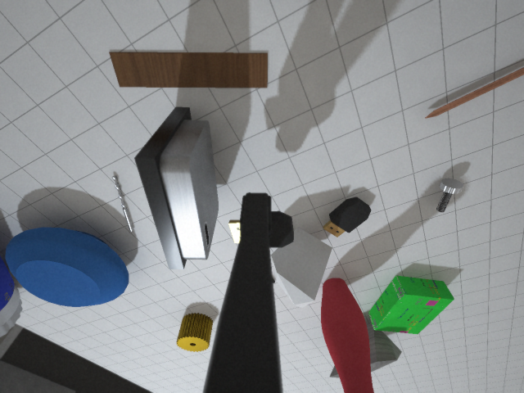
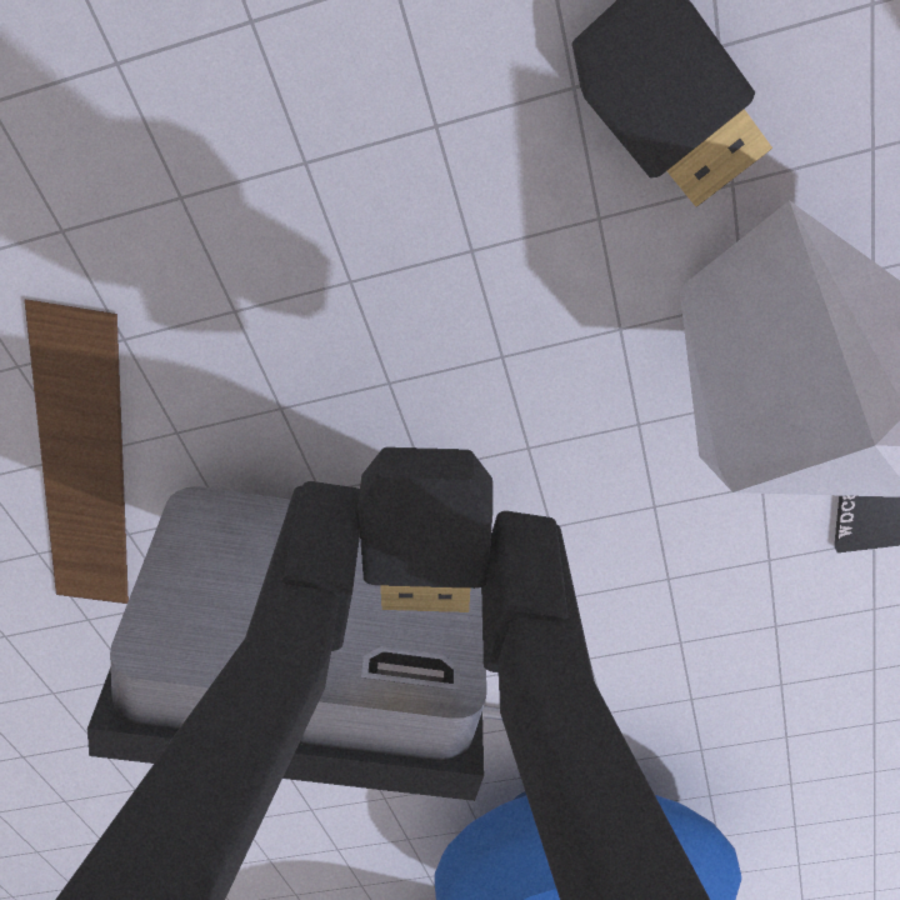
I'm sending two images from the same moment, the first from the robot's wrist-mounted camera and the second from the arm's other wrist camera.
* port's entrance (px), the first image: (206, 234)
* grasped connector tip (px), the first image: (232, 230)
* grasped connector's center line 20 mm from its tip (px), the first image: (269, 229)
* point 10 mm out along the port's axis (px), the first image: (226, 234)
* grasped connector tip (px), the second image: (425, 600)
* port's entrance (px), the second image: (411, 667)
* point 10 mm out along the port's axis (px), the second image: (421, 627)
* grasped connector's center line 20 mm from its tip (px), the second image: (426, 519)
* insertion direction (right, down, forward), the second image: [-0.19, 0.78, 0.60]
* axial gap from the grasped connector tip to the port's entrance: 12.9 mm
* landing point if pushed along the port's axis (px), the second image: (412, 652)
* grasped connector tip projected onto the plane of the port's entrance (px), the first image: (207, 230)
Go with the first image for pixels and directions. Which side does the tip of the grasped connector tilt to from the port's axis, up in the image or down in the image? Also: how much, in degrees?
1.7° down
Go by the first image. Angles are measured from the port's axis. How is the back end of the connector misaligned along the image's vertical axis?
Tilted up
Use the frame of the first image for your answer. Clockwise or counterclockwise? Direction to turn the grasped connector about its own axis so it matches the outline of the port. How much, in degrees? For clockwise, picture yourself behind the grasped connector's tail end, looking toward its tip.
0.0°
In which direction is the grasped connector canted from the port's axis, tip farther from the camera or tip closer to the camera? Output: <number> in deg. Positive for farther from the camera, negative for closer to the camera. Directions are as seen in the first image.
12.1
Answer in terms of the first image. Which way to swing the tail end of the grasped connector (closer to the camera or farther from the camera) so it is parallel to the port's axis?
farther
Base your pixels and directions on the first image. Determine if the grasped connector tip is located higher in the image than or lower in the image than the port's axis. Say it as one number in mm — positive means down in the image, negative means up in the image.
-2.2
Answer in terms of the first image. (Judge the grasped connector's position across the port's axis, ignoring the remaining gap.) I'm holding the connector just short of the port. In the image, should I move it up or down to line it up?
down
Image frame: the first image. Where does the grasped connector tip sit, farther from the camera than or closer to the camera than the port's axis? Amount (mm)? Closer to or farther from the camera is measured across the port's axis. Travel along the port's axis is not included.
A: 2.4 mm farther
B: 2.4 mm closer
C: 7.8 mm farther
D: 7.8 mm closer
A
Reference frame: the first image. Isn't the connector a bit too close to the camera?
No
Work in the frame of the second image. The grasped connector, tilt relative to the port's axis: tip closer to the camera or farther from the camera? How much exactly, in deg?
8.9° farther
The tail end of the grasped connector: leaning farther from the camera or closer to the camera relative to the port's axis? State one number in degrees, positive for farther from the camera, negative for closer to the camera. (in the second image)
-8.9
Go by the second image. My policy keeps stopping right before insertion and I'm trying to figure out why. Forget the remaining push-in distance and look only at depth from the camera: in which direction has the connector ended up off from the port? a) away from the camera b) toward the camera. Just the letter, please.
a
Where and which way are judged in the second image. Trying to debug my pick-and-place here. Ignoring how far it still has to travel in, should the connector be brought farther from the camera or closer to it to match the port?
Closer
